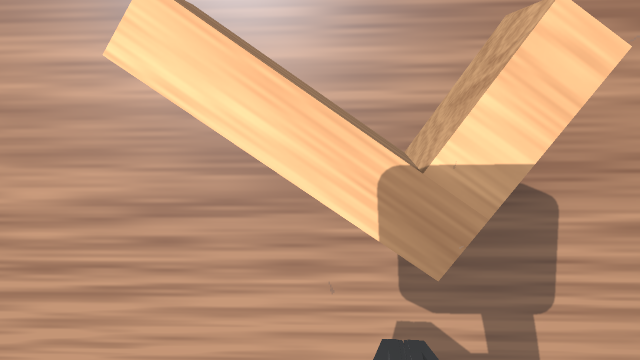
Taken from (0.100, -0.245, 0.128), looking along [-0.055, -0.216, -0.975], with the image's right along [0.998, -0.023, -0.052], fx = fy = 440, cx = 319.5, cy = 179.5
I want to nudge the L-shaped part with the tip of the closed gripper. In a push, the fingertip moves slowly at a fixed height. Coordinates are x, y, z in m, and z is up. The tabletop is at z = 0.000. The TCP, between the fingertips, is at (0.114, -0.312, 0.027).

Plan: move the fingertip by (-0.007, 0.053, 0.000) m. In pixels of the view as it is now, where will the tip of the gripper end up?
(376, 140)

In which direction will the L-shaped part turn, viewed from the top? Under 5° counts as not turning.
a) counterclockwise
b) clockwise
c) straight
a
